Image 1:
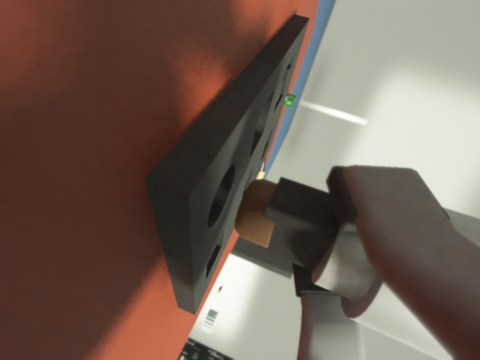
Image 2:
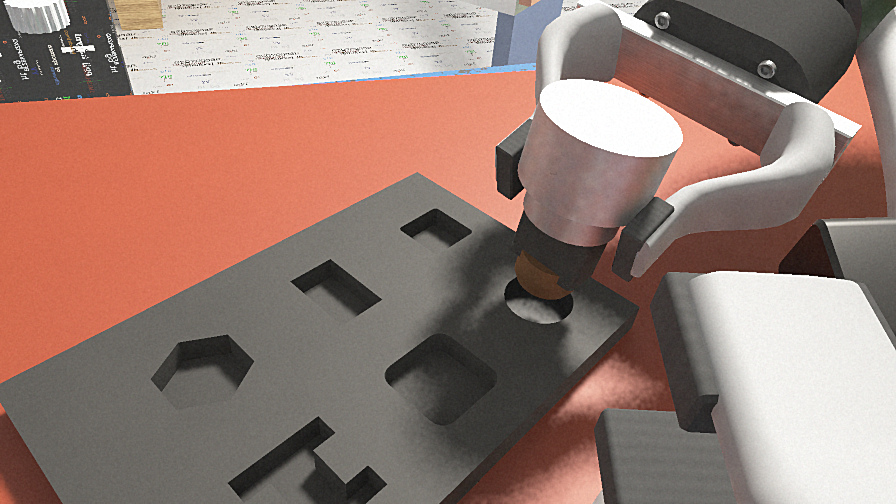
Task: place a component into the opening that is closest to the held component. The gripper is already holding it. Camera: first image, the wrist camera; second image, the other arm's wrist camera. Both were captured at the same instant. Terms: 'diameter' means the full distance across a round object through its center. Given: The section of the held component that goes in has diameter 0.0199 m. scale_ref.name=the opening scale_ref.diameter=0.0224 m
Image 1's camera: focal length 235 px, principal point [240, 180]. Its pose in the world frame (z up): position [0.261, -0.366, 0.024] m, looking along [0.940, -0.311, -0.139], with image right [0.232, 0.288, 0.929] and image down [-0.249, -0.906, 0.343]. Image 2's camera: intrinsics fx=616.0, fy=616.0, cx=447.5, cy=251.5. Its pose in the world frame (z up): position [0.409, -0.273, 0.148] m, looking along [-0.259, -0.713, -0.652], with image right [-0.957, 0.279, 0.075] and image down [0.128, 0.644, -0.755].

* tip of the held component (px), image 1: [245, 204]
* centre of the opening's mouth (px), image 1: [222, 196]
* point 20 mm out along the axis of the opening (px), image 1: [280, 218]
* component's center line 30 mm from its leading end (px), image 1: [339, 241]
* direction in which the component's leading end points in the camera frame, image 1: [-0.91, -0.33, 0.25]
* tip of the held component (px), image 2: [543, 279]
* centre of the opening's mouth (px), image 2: [538, 297]
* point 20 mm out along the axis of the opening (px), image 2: [550, 250]
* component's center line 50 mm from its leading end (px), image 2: [599, 143]
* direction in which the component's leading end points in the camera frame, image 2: [-0.19, 0.73, 0.65]
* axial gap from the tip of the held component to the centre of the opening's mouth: 8.2 mm
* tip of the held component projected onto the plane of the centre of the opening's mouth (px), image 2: [539, 297]
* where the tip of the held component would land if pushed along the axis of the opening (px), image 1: [222, 196]
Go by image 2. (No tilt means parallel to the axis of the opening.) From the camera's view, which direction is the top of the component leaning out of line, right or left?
Right
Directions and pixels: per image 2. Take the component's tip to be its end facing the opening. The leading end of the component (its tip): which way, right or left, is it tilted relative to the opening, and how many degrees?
Left, 7°
